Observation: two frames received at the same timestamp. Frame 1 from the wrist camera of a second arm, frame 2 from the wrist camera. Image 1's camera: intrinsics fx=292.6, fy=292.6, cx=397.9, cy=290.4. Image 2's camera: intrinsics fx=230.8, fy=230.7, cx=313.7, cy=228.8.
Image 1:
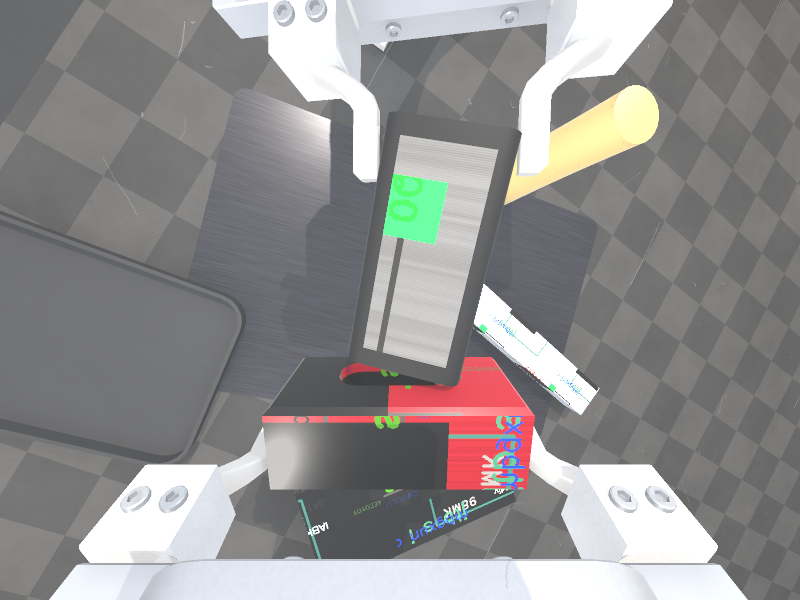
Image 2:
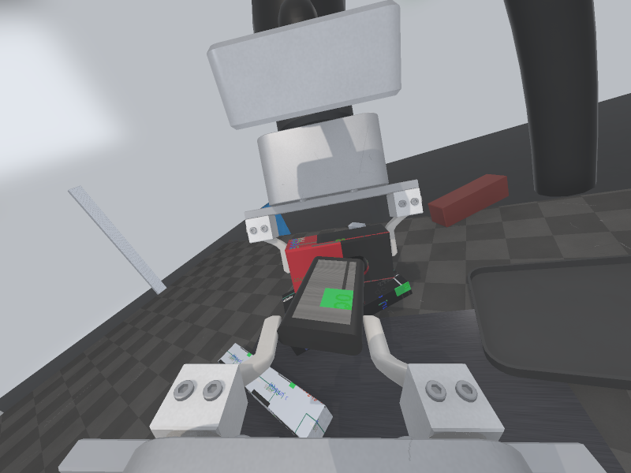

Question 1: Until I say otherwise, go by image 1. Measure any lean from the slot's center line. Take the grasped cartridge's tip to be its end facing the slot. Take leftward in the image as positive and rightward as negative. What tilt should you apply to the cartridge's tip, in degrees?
-11°

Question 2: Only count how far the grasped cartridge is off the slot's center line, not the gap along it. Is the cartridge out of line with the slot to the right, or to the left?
right

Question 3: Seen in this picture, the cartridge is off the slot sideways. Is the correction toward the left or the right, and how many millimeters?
Toward the left, 0.7 mm

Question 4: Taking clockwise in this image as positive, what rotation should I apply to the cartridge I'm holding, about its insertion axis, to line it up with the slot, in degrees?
-10°

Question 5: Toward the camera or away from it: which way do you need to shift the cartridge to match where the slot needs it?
Away

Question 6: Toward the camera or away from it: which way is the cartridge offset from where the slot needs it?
Toward

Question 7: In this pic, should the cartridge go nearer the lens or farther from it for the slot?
Farther
